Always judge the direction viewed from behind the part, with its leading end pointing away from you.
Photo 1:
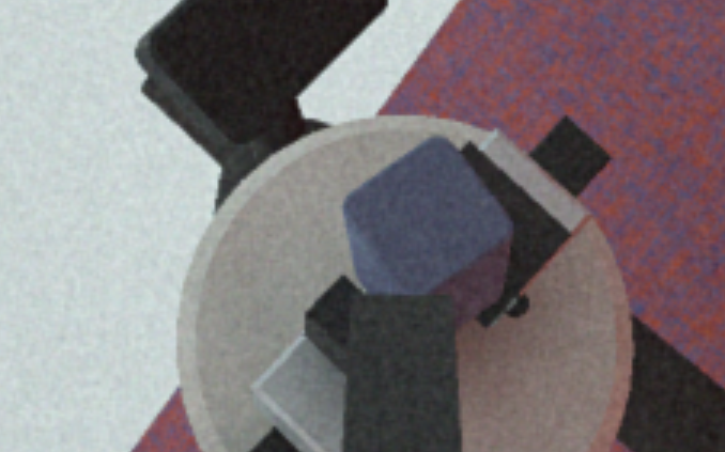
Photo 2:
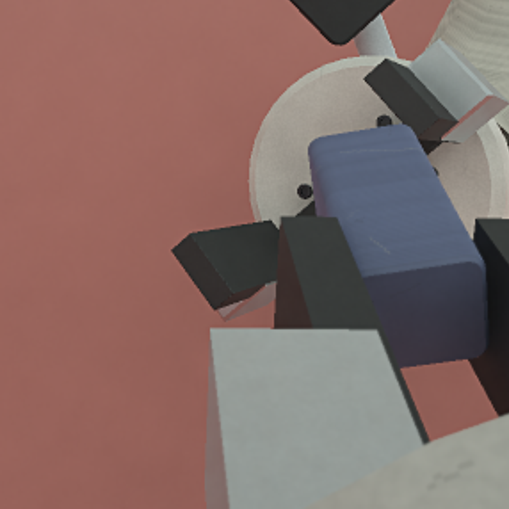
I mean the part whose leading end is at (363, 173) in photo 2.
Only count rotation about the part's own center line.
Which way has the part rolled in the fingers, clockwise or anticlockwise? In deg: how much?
anticlockwise, 11°

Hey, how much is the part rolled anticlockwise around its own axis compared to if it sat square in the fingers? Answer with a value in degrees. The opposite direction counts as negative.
11

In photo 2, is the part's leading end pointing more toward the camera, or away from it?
away
